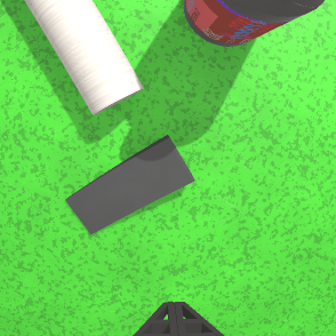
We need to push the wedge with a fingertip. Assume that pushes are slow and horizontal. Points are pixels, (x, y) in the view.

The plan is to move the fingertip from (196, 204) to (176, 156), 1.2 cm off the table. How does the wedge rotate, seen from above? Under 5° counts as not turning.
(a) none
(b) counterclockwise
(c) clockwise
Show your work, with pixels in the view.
In the view, it goes mostly up.
The center of mass is at (140, 179).
The push's line passes right of the center of mass.
Pushing up, right of the center of mass, turns it counterclockwise.
Answer: b
